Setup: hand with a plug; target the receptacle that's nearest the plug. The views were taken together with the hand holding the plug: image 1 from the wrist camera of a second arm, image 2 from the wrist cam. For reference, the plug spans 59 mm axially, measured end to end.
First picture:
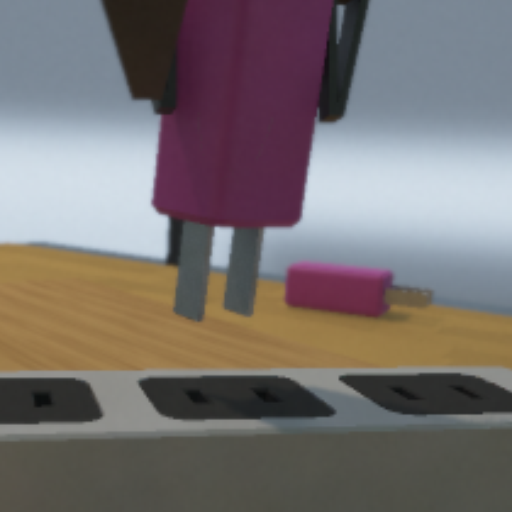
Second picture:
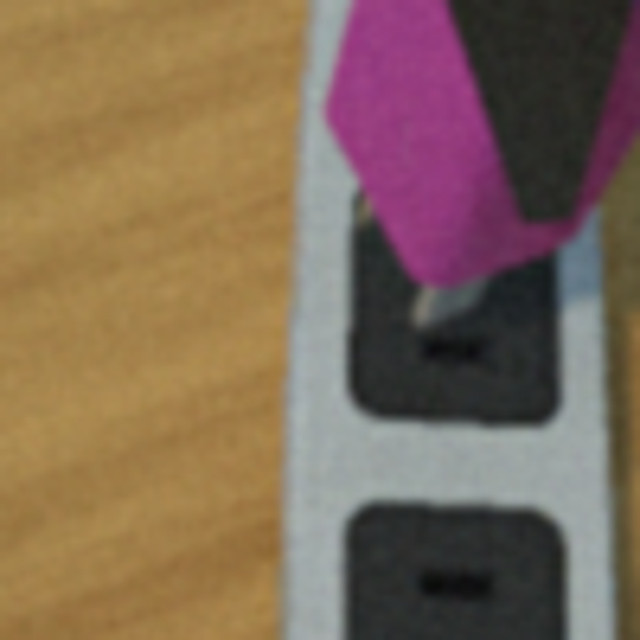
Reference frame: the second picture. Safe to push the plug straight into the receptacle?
Not yet. Tilt the plug's top 4° closer to the camera, pivoting on its tip. Twist it 28° clockwise, as seen from its top. Move the plug 5.9 mm right and 4.4 mm farther from the camera. Then guide it straight in.
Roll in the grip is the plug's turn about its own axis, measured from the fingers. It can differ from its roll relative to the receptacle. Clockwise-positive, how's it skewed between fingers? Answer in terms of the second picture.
-28°
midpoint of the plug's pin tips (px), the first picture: (213, 315)
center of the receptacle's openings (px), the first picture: (232, 395)
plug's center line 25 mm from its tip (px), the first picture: (230, 178)
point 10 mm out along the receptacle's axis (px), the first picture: (236, 340)
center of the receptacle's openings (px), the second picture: (456, 299)
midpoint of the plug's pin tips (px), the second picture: (413, 262)
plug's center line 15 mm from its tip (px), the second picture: (443, 187)
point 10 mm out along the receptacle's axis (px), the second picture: (473, 260)
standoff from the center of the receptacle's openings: 12.9 mm
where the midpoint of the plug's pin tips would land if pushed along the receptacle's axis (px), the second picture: (395, 312)
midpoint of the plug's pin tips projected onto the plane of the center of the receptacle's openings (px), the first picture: (209, 384)
